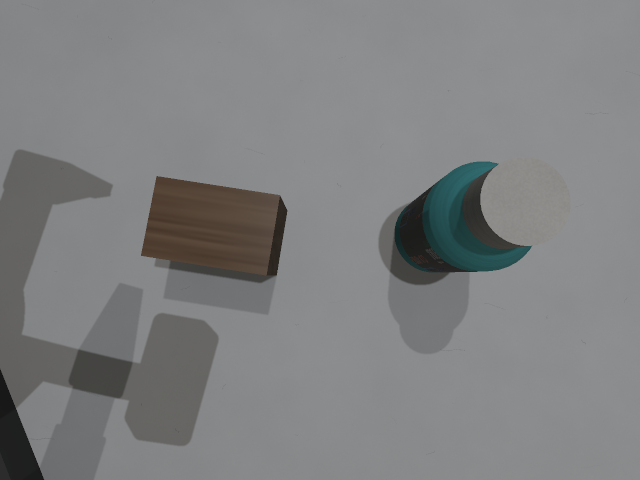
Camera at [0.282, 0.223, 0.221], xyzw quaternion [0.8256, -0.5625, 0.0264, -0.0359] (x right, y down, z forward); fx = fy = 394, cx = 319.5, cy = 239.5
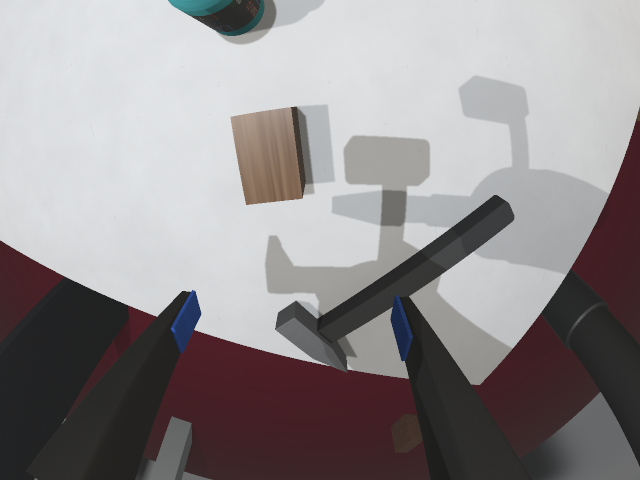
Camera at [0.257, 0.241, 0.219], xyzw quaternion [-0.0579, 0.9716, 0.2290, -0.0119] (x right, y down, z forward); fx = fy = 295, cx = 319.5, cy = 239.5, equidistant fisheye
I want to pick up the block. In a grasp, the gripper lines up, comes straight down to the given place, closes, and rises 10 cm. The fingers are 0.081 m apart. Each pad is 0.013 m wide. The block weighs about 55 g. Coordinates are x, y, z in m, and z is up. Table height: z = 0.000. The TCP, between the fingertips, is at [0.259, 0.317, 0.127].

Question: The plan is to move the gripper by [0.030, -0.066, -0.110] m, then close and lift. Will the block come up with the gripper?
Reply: Yes.

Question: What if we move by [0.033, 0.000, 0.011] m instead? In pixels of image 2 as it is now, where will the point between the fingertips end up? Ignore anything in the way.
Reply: [206, 313]

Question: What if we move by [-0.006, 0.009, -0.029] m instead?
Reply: [307, 284]

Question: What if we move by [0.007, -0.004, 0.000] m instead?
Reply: [275, 298]

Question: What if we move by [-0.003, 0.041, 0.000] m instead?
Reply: [294, 369]

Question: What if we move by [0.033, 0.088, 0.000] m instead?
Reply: [231, 407]

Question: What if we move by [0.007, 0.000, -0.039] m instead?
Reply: [285, 257]

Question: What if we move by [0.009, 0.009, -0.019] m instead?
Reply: [276, 294]

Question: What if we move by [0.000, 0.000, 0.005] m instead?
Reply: [292, 315]
